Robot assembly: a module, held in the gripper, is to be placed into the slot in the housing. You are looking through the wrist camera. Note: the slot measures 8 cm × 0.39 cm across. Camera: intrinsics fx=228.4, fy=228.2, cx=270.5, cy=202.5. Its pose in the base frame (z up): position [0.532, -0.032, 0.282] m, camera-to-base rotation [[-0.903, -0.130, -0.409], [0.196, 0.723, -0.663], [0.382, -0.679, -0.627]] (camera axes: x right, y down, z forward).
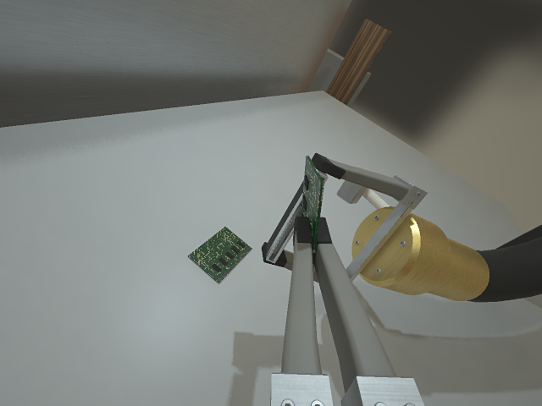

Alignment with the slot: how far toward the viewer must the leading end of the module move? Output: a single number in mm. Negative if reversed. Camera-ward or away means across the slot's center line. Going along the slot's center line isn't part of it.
-11
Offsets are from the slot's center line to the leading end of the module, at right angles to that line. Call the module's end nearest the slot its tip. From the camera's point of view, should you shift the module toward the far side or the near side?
The far side
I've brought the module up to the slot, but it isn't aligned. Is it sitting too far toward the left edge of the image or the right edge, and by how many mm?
The right edge, 8 mm
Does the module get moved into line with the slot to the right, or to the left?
left
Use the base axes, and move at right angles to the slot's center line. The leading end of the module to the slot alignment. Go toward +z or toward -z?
-z
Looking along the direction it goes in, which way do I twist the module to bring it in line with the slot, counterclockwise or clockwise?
Twist it 25° clockwise.
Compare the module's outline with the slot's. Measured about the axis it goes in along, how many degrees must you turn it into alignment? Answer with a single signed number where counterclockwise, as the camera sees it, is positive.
-25 degrees
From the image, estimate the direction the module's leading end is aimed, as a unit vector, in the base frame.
[-0.33, -0.90, -0.28]
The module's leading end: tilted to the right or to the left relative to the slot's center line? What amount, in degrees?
0°
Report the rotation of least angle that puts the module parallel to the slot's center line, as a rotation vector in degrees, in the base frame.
[0, 0, 0]
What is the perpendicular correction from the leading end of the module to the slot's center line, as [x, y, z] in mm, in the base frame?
[1.2, 3.8, -13.5]
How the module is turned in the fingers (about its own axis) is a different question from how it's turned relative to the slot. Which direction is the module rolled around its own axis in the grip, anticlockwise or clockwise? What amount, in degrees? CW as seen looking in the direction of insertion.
0°
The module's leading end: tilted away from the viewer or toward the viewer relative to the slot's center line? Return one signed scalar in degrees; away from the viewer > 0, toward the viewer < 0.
0
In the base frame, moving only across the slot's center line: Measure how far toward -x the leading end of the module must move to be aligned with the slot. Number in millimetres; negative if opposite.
-1
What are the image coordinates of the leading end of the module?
[302, 207]
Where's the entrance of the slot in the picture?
[294, 222]
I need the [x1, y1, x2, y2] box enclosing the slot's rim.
[269, 176, 324, 260]
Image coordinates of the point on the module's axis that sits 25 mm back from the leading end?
[306, 224]
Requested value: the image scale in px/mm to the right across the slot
1.3
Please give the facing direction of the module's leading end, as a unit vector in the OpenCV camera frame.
[0.02, -0.42, 0.91]
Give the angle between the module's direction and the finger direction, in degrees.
11
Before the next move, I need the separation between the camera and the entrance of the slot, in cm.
17.6 cm
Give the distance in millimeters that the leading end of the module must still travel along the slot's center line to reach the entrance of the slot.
0 mm
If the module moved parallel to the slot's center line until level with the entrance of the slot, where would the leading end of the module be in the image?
[302, 207]
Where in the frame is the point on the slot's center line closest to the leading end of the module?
[294, 222]
